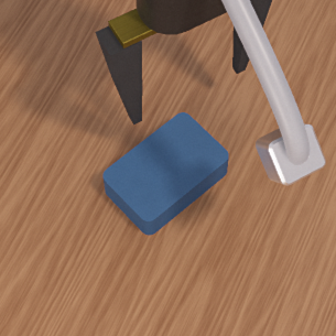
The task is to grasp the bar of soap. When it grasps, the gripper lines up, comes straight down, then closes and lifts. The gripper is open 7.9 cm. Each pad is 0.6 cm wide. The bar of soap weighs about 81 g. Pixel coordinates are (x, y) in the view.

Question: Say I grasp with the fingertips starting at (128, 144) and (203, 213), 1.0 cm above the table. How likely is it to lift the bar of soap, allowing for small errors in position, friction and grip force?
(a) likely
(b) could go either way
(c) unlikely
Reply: a
